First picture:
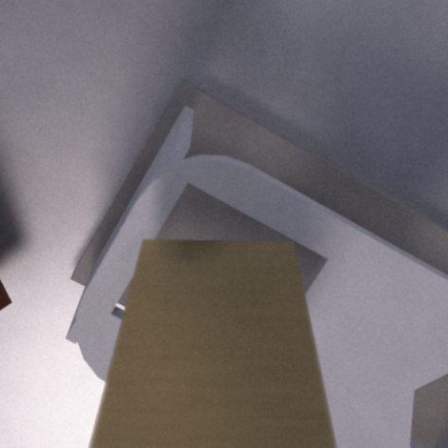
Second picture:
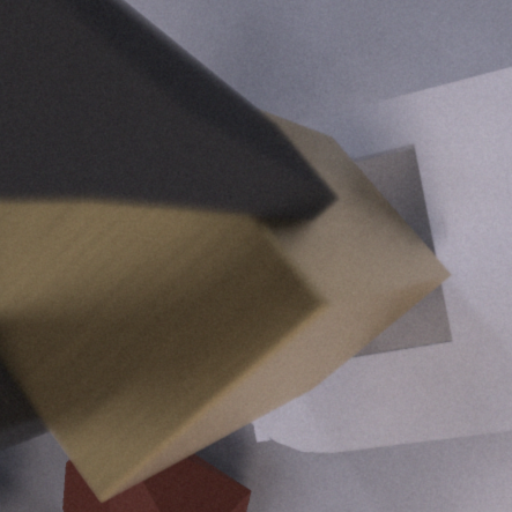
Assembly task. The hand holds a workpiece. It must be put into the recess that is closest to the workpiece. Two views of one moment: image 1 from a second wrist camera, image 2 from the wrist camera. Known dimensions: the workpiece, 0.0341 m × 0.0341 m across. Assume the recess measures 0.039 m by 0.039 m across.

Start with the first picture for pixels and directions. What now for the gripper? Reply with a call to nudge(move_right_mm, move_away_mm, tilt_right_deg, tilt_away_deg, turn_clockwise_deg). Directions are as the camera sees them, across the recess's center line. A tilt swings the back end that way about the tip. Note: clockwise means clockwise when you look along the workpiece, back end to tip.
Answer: nudge(0.3, -0.6, 1, -2, 29)

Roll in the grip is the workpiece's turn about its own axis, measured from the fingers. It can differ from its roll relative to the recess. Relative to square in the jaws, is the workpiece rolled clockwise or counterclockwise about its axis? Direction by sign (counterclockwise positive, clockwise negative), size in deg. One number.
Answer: 0
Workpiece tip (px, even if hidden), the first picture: x=217, y=307
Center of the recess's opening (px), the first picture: x=218, y=286
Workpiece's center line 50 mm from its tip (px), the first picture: x=214, y=439
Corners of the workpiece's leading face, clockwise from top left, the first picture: x=145, y=240, x=291, y=242, x=285, y=370, x=147, y=368
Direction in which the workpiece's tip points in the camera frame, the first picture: [0.01, -0.32, 0.95]
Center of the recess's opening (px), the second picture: x=336, y=261
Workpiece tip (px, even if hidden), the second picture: x=323, y=263
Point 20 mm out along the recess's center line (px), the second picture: x=308, y=259
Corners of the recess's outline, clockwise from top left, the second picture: x=230, y=188, x=414, y=143, x=452, y=341, x=263, y=371
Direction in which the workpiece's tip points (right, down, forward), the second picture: [0.38, -0.03, 0.93]
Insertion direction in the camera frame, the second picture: [0.39, 0.00, 0.92]
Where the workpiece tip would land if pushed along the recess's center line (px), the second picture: x=337, y=264
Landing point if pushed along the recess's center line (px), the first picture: x=217, y=289
